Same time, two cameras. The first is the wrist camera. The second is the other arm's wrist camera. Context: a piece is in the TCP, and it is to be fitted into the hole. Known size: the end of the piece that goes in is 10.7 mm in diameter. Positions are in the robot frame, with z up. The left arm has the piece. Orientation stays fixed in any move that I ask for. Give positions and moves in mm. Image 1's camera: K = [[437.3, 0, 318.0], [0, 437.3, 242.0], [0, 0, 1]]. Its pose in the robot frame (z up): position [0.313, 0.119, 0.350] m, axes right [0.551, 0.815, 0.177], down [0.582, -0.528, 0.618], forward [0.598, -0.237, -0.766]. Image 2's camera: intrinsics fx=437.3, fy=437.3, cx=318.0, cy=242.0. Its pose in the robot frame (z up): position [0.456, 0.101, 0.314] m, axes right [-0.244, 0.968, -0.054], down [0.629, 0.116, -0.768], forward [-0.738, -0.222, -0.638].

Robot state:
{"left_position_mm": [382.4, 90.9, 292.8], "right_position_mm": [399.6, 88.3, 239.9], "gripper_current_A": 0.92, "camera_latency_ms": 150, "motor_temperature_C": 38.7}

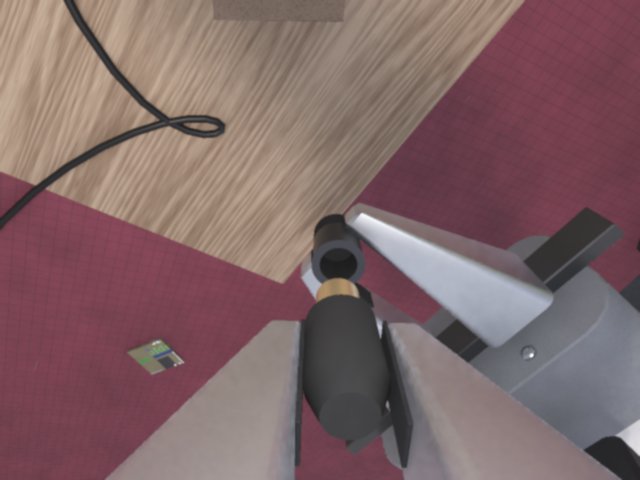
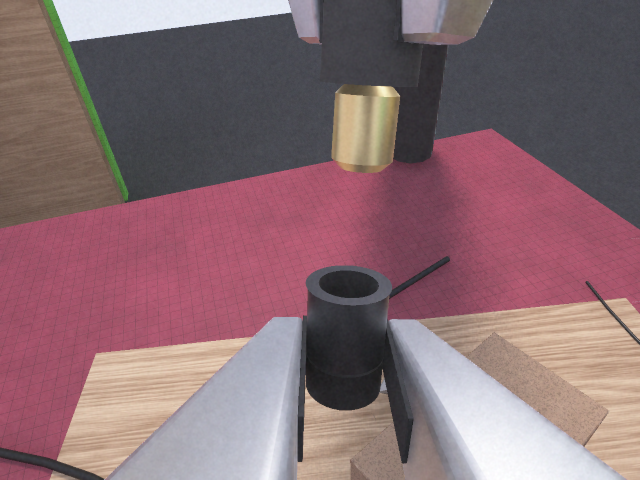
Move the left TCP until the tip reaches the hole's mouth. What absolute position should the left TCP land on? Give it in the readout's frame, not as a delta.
[391.9, 90.3, 273.2]
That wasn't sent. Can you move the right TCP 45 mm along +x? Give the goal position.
[444.6, 88.3, 239.9]
